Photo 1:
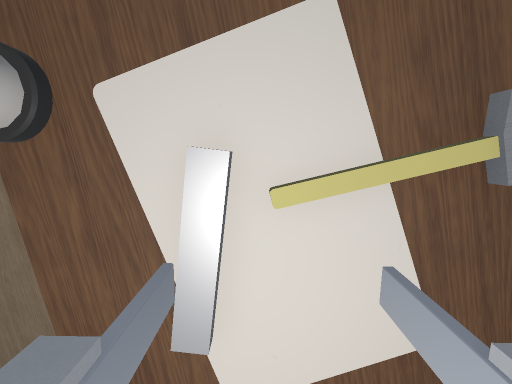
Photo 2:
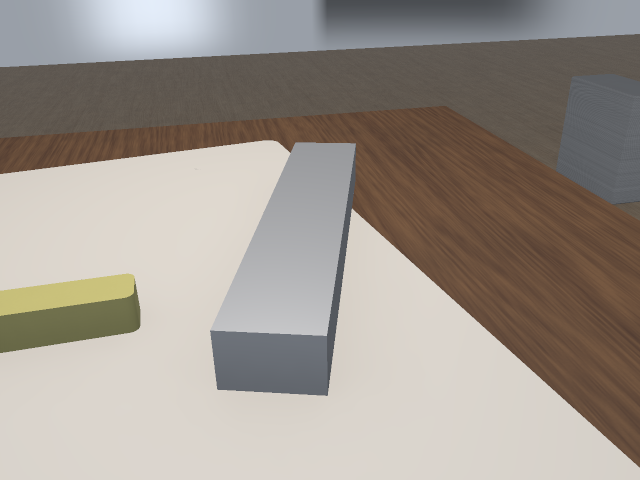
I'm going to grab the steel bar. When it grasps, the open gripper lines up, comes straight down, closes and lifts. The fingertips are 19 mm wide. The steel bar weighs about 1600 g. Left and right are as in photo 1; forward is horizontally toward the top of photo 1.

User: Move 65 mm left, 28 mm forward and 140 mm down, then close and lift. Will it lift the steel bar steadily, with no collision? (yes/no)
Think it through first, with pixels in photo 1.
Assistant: Open fingertips: [151, 184] and [248, 185]
Their height above the table: 11 mm
Way in: clear.
The fingers overlap it by 15 mm from their tips.
Width at the pads: 39 mm
Once gripped, the pads press on it head-on.
Weight: about 1600 g
Center of mass: [201, 252], 69 mm horizontally from the middle of where it's gripped
That's more twist than the pads can resist.
Answer: no

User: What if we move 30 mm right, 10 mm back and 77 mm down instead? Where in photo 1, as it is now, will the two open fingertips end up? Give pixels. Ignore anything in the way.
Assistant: [246, 244] and [372, 246]

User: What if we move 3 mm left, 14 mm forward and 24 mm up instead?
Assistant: [144, 278] and [406, 282]

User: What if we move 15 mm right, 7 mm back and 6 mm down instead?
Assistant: [208, 289] and [404, 292]

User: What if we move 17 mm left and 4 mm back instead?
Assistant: [139, 291] and [344, 294]

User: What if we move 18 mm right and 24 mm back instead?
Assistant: [214, 330] and [414, 333]

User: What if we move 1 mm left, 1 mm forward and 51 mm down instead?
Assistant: [197, 243] and [343, 245]

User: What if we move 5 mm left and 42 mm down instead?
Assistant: [187, 249] and [340, 251]
